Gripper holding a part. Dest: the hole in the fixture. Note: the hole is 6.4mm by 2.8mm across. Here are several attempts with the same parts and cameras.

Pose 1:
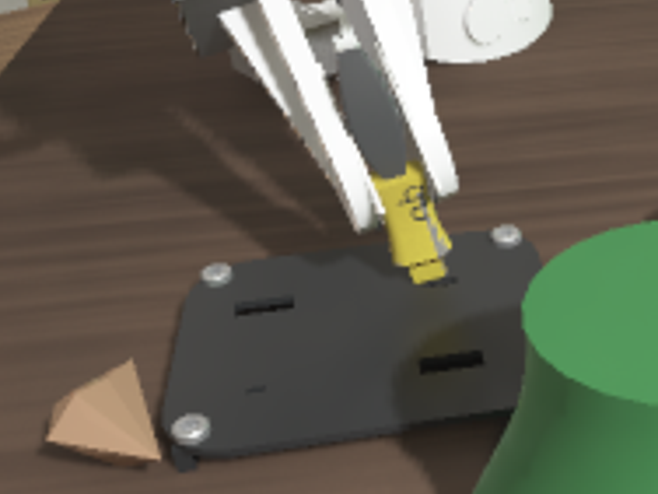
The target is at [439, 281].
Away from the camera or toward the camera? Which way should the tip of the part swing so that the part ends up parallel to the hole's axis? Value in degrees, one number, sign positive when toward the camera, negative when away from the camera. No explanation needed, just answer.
9
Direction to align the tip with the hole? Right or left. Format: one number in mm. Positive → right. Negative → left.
1.5
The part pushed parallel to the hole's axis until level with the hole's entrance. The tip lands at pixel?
[430, 279]
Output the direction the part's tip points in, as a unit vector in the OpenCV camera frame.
[0.18, 0.66, 0.73]

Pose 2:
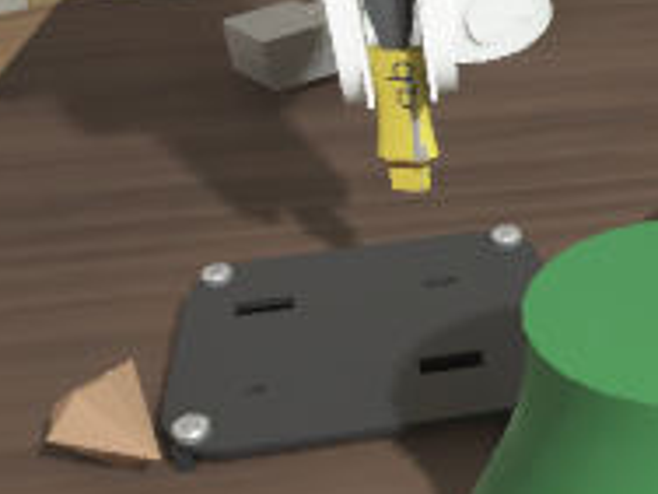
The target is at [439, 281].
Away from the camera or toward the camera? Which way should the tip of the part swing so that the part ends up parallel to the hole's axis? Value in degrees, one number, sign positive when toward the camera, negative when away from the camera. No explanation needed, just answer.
-9
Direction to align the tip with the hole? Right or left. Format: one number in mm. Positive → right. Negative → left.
2.5
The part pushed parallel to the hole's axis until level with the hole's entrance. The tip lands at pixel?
[427, 289]
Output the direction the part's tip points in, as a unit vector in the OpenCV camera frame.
[0.05, 0.88, 0.46]

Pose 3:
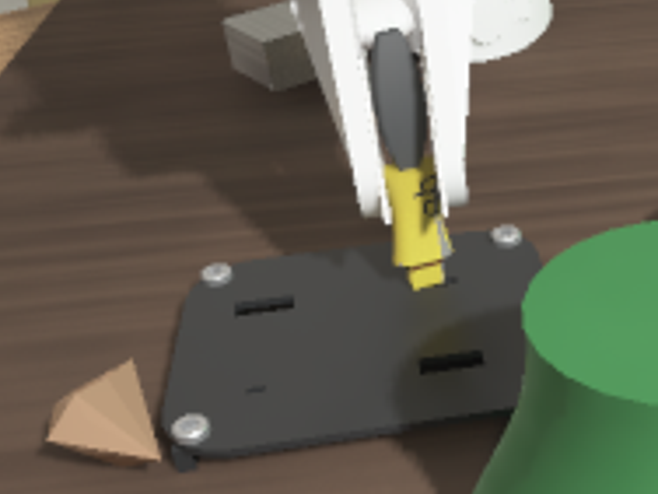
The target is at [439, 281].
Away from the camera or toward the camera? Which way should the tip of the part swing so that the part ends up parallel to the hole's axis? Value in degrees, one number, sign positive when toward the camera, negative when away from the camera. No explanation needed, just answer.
0
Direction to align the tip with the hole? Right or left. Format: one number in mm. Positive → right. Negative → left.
2.3
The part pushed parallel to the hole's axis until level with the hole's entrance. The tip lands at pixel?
[427, 283]
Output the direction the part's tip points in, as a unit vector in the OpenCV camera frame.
[0.06, 0.80, 0.60]

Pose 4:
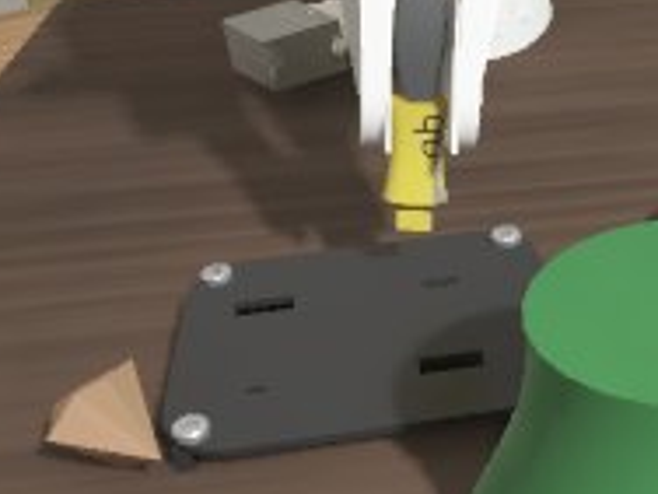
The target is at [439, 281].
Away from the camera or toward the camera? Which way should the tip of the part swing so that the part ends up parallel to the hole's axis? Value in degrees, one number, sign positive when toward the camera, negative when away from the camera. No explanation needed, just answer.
-1
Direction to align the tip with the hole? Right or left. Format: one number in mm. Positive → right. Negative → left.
3.2
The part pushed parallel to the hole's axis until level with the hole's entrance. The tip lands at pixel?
[422, 284]
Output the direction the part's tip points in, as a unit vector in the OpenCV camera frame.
[-0.10, 0.82, 0.56]

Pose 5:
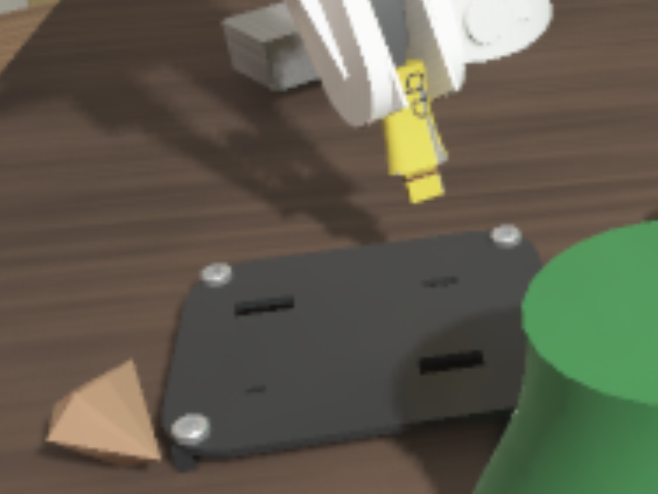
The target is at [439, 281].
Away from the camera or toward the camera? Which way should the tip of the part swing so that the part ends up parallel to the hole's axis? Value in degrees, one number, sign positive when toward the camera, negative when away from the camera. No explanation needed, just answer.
-10
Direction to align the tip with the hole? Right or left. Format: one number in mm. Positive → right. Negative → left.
0.1
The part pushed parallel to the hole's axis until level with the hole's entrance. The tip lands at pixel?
[436, 268]
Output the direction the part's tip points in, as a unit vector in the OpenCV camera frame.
[0.19, 0.87, 0.46]

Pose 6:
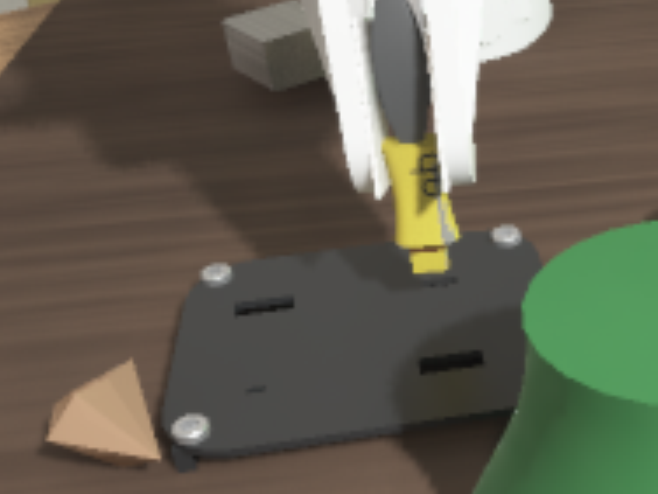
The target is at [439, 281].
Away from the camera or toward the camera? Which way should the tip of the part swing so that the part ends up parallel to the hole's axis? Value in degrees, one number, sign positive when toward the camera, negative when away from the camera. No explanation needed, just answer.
-3
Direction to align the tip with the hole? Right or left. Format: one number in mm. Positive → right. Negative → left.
1.0
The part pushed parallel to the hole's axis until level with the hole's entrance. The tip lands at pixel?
[438, 311]
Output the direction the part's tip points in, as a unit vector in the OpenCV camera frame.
[0.07, 0.82, 0.57]
